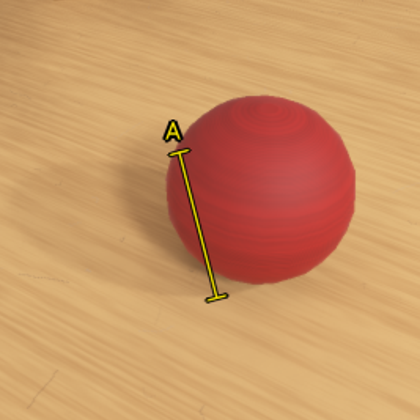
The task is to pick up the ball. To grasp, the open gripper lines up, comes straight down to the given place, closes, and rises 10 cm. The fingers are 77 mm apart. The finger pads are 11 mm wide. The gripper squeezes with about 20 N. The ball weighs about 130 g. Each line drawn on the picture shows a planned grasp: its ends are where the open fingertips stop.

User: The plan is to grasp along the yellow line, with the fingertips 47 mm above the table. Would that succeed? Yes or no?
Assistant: No
